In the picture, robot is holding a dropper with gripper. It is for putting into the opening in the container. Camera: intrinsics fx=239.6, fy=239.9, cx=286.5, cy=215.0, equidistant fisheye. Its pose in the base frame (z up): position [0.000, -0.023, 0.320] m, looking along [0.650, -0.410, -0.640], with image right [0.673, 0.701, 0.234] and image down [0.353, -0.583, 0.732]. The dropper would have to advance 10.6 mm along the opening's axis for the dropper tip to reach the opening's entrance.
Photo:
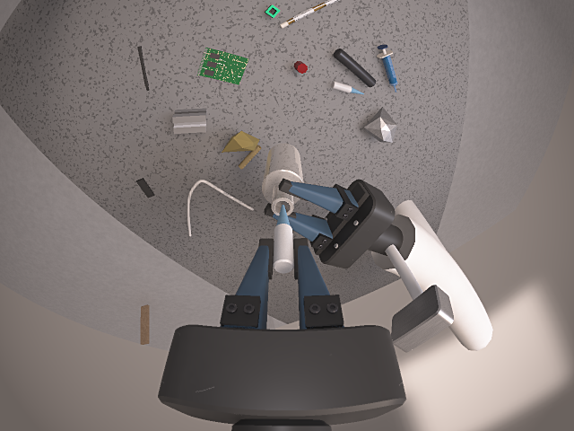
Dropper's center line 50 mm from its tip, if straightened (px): (282, 246)
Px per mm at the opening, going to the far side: 0.9
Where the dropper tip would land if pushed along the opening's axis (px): (283, 199)
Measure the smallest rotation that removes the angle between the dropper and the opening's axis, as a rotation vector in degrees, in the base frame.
[-1, -2, 0]
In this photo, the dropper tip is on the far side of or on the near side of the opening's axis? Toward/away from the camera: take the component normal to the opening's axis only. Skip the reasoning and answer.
Near side
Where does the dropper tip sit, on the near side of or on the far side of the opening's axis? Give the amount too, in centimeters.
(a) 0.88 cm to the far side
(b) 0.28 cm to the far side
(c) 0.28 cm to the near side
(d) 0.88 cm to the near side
d
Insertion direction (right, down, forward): [0.00, -0.58, 0.82]
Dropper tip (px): (283, 205)
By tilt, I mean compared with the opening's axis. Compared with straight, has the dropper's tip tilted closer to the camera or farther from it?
Closer to the camera.
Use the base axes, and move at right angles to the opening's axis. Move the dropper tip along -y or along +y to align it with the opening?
-y
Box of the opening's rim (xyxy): [274, 201, 290, 213]
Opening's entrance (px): (282, 207)
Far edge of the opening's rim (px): (282, 214)
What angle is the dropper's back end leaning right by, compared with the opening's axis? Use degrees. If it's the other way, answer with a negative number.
1
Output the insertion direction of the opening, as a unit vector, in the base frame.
[0.33, 0.00, -0.95]
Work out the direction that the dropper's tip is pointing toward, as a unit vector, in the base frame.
[0.29, 0.02, -0.96]
